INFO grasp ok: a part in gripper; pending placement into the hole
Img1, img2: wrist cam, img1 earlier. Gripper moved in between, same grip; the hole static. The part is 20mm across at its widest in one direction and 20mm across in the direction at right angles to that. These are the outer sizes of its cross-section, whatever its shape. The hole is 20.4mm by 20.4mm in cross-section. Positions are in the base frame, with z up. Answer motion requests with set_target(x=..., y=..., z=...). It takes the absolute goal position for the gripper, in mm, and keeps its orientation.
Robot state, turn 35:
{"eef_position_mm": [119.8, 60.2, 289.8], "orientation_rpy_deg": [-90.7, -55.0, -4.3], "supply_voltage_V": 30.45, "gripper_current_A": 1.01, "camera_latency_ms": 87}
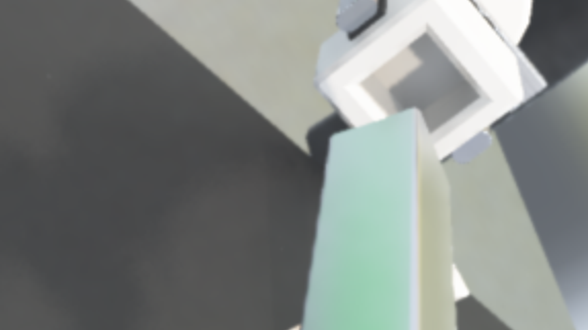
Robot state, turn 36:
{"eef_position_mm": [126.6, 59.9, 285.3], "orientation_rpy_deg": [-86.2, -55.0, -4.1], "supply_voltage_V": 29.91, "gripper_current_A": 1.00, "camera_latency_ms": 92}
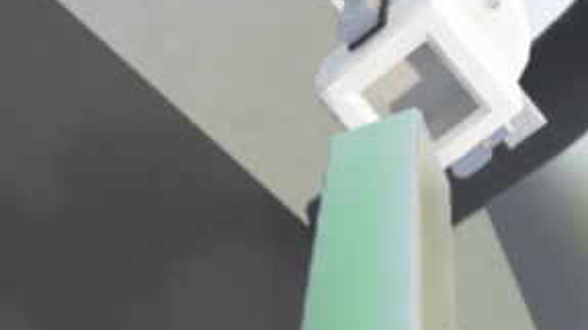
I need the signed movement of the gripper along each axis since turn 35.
[6.8, -0.3, -4.5]
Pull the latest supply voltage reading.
29.91 V
